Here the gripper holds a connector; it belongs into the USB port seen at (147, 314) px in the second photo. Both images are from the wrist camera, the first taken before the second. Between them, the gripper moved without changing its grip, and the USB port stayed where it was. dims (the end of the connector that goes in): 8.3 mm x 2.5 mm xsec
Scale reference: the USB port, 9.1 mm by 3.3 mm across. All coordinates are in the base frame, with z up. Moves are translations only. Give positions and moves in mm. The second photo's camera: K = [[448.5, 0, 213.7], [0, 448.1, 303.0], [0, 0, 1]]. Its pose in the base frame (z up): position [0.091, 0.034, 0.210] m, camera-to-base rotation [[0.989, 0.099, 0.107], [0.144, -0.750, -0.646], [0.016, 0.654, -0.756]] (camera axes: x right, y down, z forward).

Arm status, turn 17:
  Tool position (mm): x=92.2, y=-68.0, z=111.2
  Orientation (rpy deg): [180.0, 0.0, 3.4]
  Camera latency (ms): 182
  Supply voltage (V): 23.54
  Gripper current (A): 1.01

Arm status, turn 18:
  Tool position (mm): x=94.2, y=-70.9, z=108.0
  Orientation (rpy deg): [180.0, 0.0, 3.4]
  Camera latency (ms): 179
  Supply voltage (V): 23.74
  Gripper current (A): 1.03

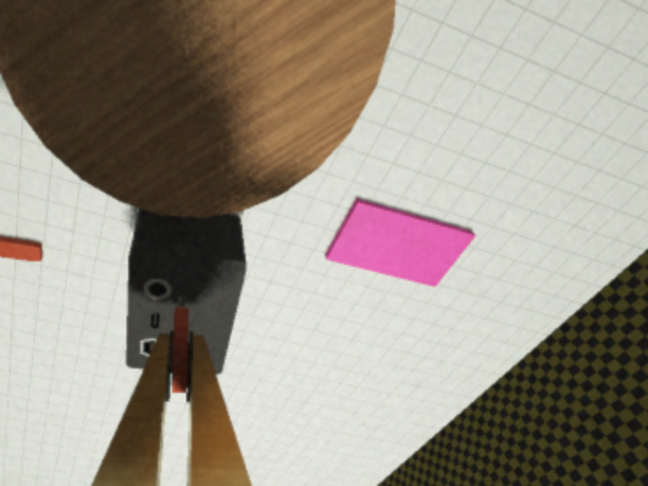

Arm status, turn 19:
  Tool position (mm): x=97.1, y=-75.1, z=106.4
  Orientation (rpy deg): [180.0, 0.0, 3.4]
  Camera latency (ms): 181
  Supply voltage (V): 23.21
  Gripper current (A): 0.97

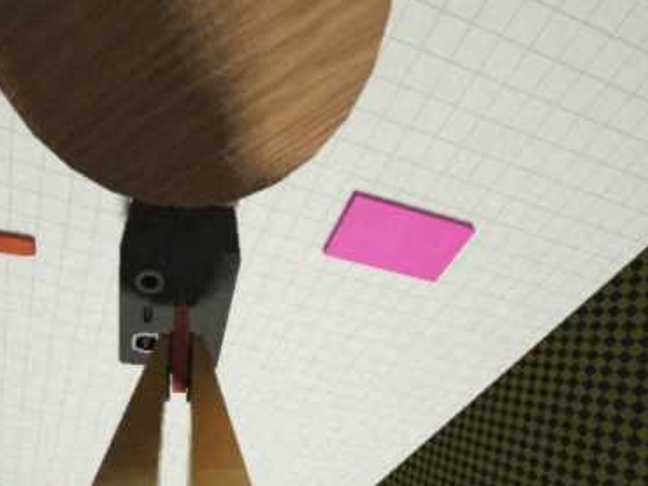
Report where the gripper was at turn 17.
x=92.2, y=-68.0, z=111.2

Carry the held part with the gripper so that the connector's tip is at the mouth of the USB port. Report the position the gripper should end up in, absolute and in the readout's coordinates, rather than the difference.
x=84.9, y=-84.0, z=104.6
